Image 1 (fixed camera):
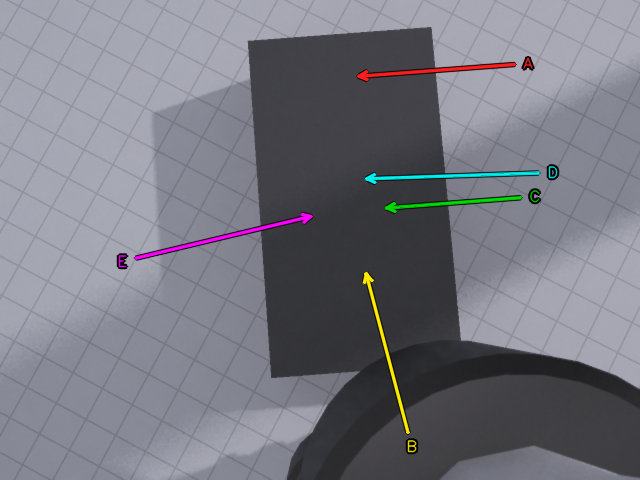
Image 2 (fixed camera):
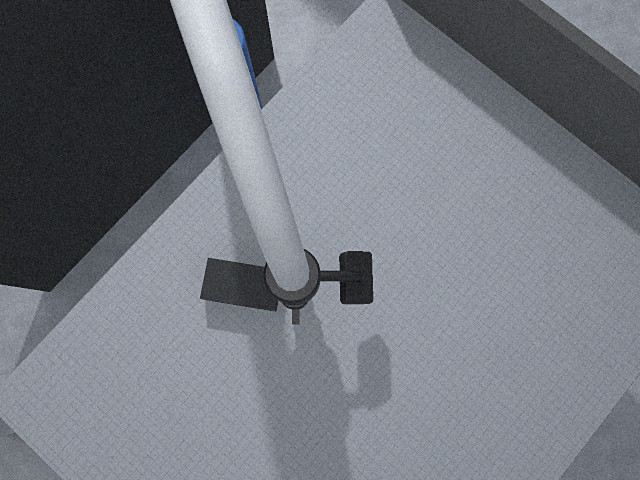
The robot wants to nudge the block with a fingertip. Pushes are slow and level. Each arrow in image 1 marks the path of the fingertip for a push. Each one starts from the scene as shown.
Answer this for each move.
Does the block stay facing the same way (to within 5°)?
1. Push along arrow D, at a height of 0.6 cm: No
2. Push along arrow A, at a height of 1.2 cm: No
